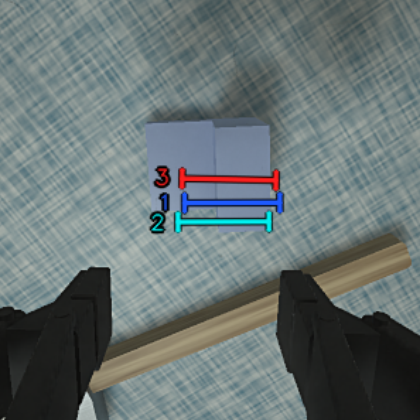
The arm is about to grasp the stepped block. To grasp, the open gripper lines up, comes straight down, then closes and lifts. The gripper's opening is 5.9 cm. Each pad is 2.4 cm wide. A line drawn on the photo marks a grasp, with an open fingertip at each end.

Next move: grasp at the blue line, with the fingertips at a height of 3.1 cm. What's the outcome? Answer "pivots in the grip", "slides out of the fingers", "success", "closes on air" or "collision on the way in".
success
